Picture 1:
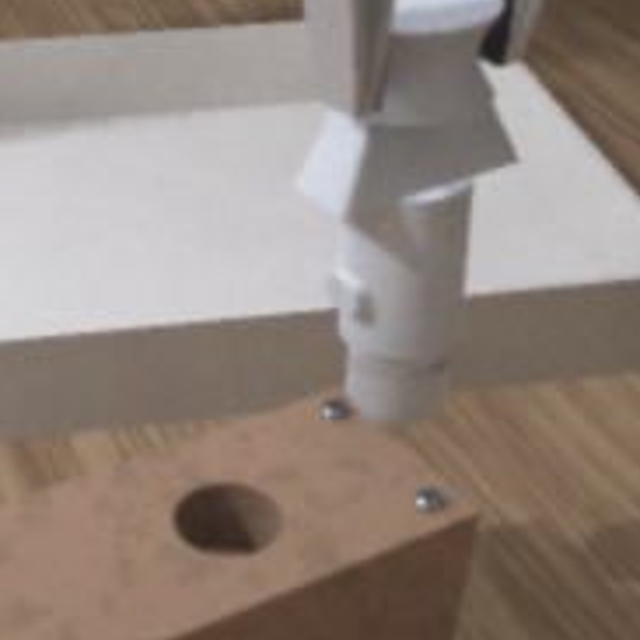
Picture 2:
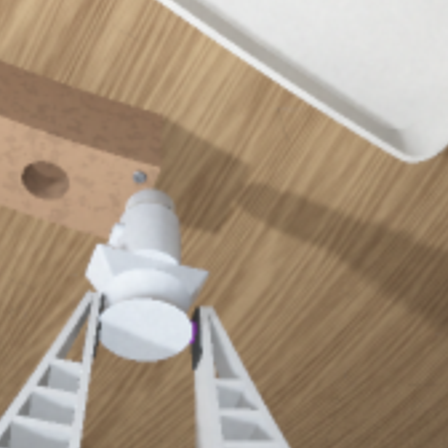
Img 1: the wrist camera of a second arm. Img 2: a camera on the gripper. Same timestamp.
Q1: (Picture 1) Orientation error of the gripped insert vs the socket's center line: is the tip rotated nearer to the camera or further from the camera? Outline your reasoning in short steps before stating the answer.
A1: Tip at [395, 403]
50 mm back along its center line: [411, 101]
If it were straight, that would be at [437, 110]
The difference has a component of 8.9 px further from the camera
At about 3.23 px/mm, that's 8.9 / 3.23 = 2.8 mm
Its back end leans asin(2.8 / 50) = 3° that way, so its tip points nearer to the camera
Final answer: nearer

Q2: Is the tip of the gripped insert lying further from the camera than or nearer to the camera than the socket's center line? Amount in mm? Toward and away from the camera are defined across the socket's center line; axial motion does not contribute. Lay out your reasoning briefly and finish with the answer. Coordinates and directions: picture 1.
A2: Picture 1: tip at [395, 403], socket at [227, 518]
Picture 2: tip at [150, 204], socket at [45, 181]
Let g be the gap along the axis, d the offset away from picture 1's camera, and s the offset to the right in picture 1
s ≈ 24.1 mm
In picture 1 it looks 19.6 mm out along the axis: 0.74 g + 0.67 d - 0.05 s = 19.6
In picture 2 it looks -3.1 mm out along the axis: 0.59 g - 0.65 d + 0.47 s = -3.1
Solving: g = 4.4 mm, d = 26.2 mm
Final answer: further, 26.2 mm

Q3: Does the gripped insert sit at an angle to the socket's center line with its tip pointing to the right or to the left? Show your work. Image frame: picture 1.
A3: Tip at [395, 403]
50 mm back along its center line: [411, 101]
If it were straight, that would be at [437, 110]
The difference has a component of 26.1 px to the left
At about 7.37 px/mm, that's 26.1 / 7.37 = 3.5 mm
Its back end leans asin(3.5 / 50) = 4° that way, so its tip points to the right
Final answer: right

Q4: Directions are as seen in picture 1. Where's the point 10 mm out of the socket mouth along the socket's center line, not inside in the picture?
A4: [229, 467]

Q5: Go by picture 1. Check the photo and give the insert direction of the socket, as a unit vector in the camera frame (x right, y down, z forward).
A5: [-0.01, 0.74, 0.67]

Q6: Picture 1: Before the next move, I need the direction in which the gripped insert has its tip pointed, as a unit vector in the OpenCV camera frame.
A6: [0.05, 0.78, 0.62]

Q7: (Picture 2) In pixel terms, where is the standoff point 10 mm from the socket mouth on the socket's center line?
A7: [39, 197]

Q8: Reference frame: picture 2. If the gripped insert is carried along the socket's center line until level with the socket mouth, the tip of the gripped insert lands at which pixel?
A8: [151, 197]

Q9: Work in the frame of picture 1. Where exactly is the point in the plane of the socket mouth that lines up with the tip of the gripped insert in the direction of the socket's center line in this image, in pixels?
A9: [392, 425]

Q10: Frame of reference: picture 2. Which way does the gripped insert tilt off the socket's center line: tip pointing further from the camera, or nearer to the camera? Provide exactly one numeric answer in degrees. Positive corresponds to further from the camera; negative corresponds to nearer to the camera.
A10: +5

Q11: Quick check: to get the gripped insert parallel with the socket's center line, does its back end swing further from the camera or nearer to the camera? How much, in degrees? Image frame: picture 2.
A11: further, 5°
